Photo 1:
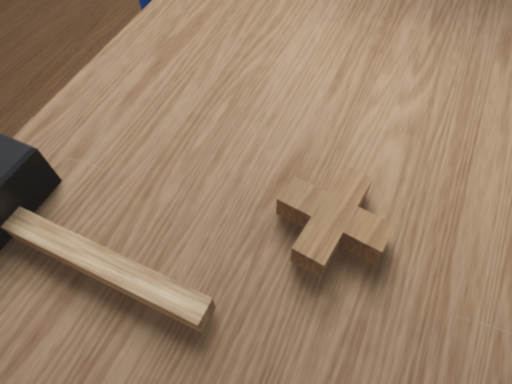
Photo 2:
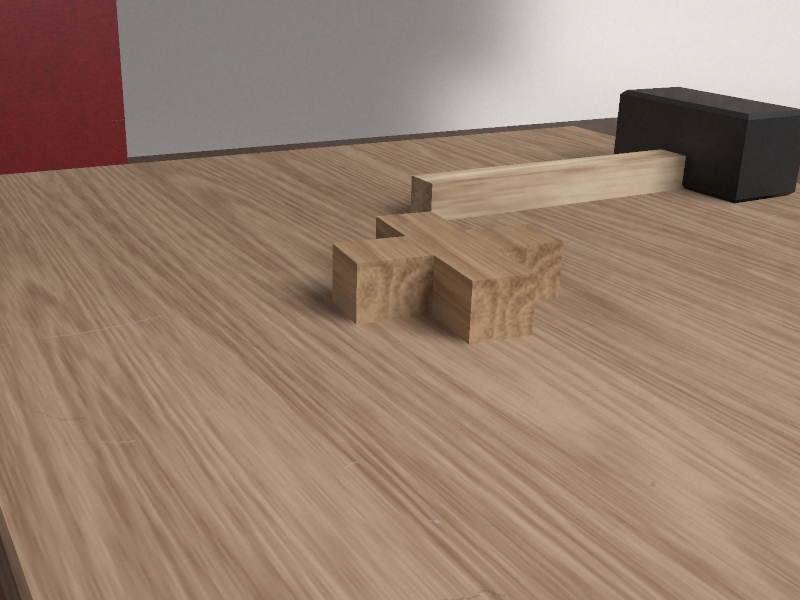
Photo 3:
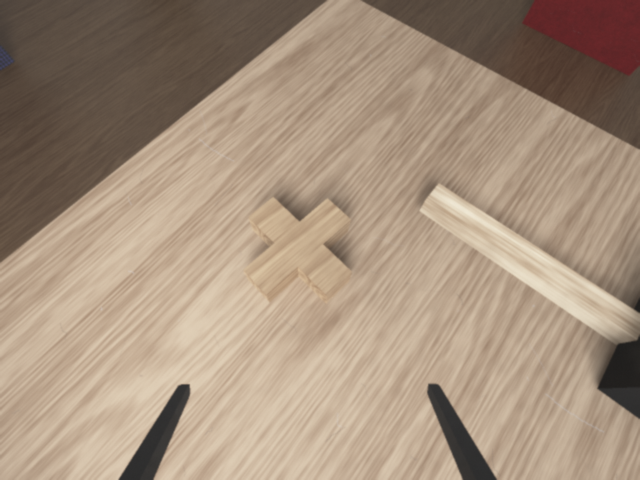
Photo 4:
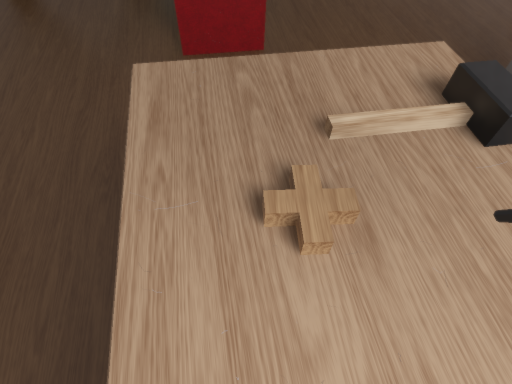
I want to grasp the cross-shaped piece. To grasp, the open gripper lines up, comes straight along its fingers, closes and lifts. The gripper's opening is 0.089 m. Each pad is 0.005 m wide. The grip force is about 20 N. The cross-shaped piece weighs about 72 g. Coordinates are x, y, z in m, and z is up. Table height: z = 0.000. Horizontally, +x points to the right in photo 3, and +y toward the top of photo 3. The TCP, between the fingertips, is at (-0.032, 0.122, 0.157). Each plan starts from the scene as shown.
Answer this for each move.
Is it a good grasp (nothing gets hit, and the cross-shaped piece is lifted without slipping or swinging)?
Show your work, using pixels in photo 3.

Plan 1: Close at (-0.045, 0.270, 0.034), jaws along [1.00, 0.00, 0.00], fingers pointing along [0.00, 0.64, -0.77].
Open fingertips: (242, 201) and (348, 202)
Their height above the table: 0.034 m
Way in: clear.
Between the pads: nothing. They close 0.009 m short of it.
Answer: No

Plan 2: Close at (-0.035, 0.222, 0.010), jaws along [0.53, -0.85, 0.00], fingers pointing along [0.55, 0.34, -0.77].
Open fingertips: (281, 225) and (335, 309)
Their height above the table: 0.010 m
Way in: a finger hits the cross-shaped piece at (262, 222).
Answer: No

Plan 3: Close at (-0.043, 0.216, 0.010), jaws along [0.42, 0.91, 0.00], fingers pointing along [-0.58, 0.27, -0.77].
Open fingertips: (274, 319) and (320, 228)
Their height above the table: 0.010 m
Way in: a finger hits the cross-shaped piece at (336, 227).
Answer: No

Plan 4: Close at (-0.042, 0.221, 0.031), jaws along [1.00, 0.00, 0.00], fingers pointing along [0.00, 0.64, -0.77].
Open fingertips: (242, 257) and (353, 257)
Their height above the table: 0.031 m
Way in: clear.
Between the pads: nothing. They close 0.004 m short of it.
Answer: No

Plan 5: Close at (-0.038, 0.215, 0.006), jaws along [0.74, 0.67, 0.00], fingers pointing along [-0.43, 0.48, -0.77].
Open fingertips: (263, 308) and (342, 242)
Their height above the table: 0.006 m
Way in: clear.
The fingers overlap it by 0.029 m from their tips.
Width at the pads: 0.029 m
Once gripped, the pads press on it head-on.
Weight: about 72 g
Center of mass: (299, 249)
The pads can hold that.
Answer: Yes
